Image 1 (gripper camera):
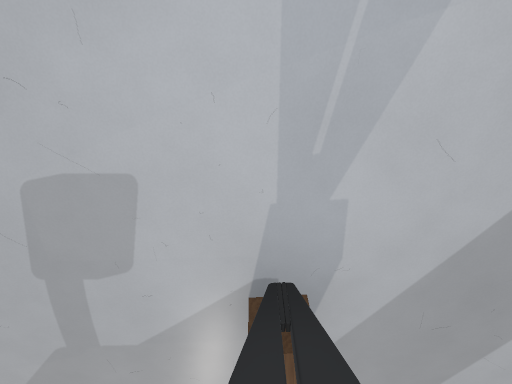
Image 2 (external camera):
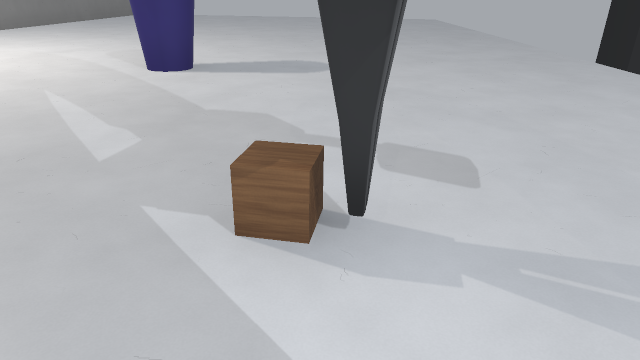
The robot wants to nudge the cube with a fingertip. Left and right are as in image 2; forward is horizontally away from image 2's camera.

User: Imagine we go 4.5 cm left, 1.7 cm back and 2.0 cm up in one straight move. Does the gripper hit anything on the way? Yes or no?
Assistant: Yes
